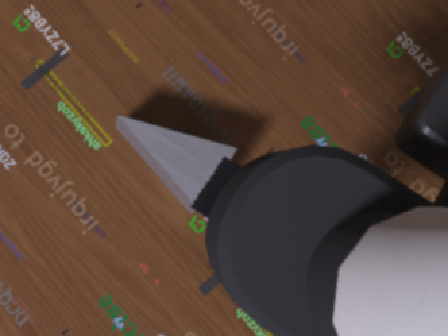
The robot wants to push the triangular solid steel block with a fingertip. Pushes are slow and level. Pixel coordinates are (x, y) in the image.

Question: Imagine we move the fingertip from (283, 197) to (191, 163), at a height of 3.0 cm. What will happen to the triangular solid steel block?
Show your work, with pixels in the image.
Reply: In the image, it goes mostly left.
The center of mass is at (180, 161).
The push's line passes through the center of mass.
Pushing left, through the center of mass, slides it with almost no turn.
Answer: It slides along with almost no turn.
